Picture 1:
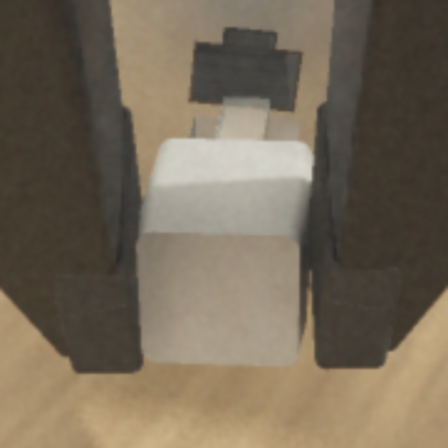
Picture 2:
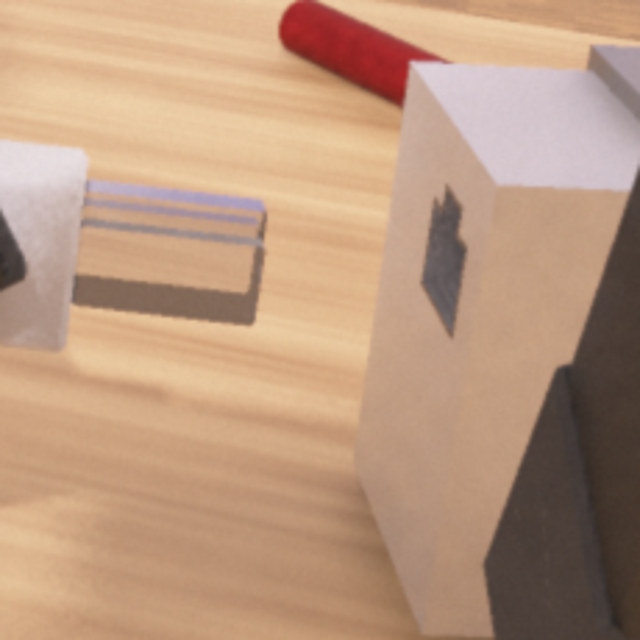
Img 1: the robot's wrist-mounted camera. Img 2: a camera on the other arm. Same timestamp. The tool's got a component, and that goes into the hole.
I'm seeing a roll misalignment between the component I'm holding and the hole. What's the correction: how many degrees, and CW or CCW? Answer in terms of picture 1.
7° CW
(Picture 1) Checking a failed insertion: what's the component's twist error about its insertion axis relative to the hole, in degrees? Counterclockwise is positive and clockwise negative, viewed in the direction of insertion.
7°
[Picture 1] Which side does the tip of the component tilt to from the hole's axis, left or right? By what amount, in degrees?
5 degrees right
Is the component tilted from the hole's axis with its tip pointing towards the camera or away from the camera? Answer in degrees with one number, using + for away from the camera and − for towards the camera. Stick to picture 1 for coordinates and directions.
3
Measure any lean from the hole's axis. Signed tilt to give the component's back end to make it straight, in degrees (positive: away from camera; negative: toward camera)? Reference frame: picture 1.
+3°
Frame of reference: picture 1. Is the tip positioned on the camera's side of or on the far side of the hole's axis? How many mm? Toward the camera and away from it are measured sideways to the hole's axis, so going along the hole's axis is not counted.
1.1 mm to the far side
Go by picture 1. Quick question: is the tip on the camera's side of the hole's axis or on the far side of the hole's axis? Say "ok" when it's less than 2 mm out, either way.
ok
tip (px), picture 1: x=247, y=143
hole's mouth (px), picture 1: x=245, y=77
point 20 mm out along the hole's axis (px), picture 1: x=249, y=152
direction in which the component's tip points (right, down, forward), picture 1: [0.07, -0.46, 0.89]
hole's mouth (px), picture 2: x=443, y=266
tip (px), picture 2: x=256, y=271
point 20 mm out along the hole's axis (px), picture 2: x=204, y=256
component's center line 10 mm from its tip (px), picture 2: x=137, y=257
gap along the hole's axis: 15.5 mm
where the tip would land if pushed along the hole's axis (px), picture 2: x=441, y=279
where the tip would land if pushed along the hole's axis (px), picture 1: x=244, y=85
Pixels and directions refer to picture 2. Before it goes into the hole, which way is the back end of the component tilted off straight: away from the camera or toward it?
The back end is tilted 5° away from the camera.
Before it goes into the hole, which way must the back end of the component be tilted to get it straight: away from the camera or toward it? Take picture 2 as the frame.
The back end must be tilted 5° toward the camera.
